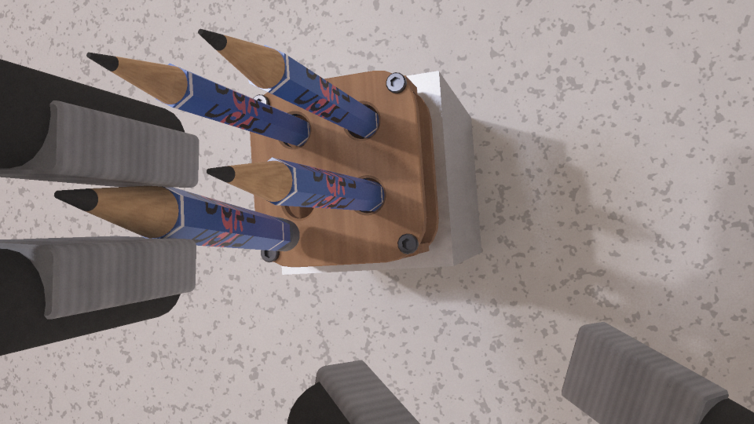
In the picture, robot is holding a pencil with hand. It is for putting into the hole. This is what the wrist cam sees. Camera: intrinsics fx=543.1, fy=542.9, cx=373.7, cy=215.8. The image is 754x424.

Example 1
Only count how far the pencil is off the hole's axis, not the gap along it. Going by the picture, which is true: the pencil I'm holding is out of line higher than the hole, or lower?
lower

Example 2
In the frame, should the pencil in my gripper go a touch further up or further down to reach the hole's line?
up

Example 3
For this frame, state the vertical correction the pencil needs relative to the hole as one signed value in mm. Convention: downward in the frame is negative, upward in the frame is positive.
+11.1 mm

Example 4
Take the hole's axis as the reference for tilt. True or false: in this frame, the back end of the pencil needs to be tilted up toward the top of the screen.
False

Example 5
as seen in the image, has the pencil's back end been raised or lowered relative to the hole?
it's been raised.

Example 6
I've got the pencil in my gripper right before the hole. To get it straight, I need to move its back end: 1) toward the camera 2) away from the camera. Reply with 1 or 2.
2

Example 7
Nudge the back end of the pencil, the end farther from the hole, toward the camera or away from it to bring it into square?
Away from it

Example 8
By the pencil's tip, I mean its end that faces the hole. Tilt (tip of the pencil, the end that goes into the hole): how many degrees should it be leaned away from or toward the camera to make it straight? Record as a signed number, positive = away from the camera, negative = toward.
-12°
